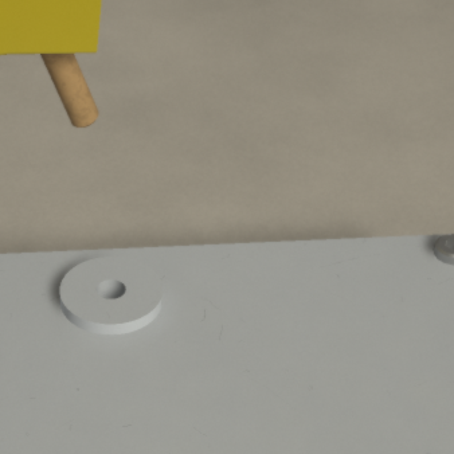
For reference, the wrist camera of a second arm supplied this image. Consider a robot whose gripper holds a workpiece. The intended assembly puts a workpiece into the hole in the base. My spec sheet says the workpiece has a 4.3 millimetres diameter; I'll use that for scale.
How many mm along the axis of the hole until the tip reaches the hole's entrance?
29 mm
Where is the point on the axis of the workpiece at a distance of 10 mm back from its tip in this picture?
[61, 64]
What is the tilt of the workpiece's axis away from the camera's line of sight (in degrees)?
58°
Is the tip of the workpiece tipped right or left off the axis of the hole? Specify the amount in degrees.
right, 20°
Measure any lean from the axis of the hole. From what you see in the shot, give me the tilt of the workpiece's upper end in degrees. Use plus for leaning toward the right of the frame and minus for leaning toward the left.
-20°
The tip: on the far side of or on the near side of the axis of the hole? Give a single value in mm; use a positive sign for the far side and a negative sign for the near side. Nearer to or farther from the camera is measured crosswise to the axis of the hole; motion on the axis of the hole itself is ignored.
4
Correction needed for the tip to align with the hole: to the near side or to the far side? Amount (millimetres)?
near side, 4 mm
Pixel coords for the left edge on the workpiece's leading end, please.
[76, 124]
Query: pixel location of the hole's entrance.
[111, 289]
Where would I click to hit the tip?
[86, 120]
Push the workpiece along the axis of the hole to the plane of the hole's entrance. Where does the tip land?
[88, 273]
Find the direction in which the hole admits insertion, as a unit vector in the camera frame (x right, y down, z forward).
[0.07, 0.67, 0.74]
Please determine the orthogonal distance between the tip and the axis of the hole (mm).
5 mm
